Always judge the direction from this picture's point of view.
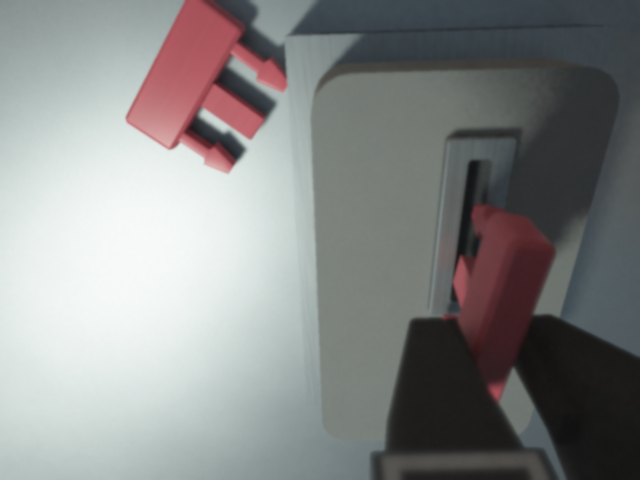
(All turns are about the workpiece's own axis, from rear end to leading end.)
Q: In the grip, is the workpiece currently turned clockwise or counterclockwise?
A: clockwise
